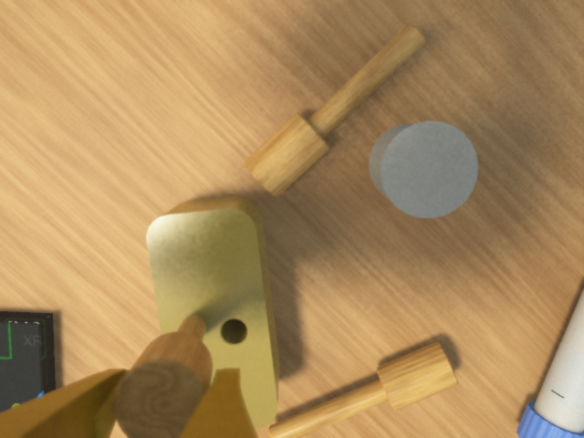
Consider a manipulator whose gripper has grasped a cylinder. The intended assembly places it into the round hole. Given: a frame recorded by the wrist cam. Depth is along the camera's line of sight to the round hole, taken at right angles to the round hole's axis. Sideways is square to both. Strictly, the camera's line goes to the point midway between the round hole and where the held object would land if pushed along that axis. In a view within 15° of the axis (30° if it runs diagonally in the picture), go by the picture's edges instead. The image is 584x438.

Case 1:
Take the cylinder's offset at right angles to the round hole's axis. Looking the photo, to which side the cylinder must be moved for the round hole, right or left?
Right
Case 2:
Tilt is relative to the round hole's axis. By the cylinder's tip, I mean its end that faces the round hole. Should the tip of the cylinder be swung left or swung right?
It should be swung right.
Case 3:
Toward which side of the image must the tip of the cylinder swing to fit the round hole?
Right
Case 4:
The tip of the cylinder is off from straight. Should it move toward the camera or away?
toward
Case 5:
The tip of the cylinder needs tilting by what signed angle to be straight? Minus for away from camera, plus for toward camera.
+12°
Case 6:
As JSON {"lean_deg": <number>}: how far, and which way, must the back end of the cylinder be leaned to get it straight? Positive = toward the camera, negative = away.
{"lean_deg": -12}
